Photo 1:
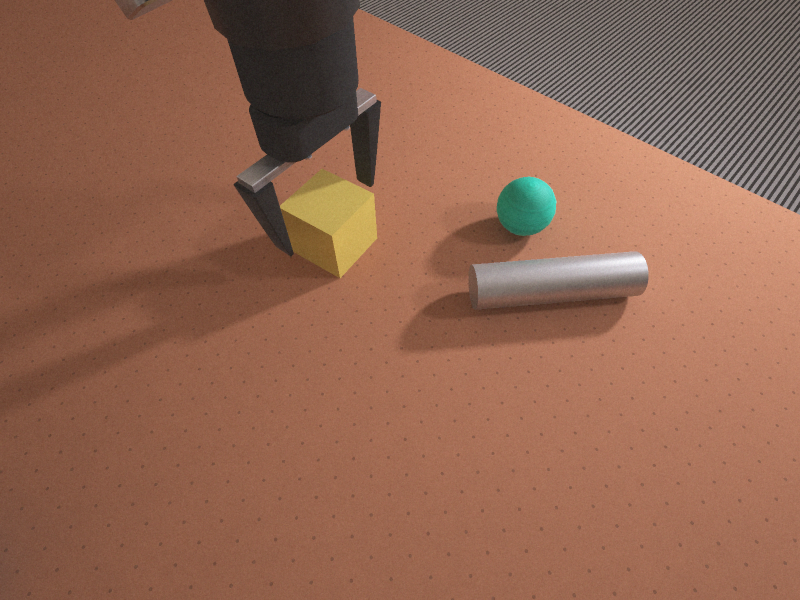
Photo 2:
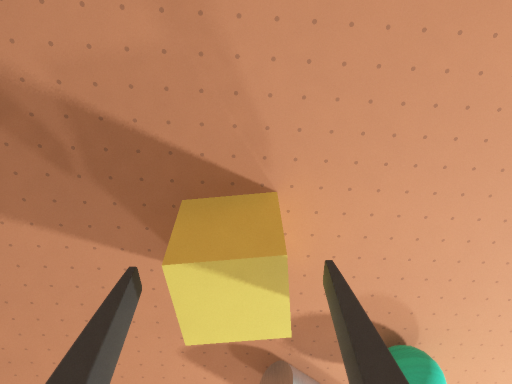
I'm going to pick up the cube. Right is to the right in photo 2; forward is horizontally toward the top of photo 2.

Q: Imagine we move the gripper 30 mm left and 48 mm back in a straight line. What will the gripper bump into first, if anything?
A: The cube
